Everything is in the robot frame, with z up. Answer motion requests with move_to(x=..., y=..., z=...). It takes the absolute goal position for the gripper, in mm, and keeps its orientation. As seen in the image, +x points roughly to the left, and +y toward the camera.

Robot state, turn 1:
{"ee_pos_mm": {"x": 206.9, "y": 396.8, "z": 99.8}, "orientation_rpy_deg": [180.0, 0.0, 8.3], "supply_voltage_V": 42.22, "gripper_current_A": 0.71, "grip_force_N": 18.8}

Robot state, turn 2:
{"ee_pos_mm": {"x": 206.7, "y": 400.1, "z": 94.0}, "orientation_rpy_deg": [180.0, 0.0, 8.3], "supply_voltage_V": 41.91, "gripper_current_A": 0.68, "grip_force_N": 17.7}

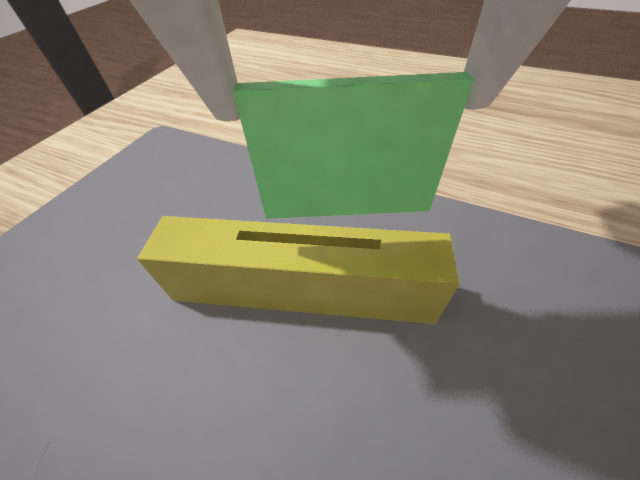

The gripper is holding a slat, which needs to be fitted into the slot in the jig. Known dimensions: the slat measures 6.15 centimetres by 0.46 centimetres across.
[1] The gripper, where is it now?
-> {"x": 206.7, "y": 400.1, "z": 94.0}
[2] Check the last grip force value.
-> 17.7 N
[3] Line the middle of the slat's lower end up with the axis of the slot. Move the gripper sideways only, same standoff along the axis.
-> move_to(x=223.0, y=401.4, z=94.0)
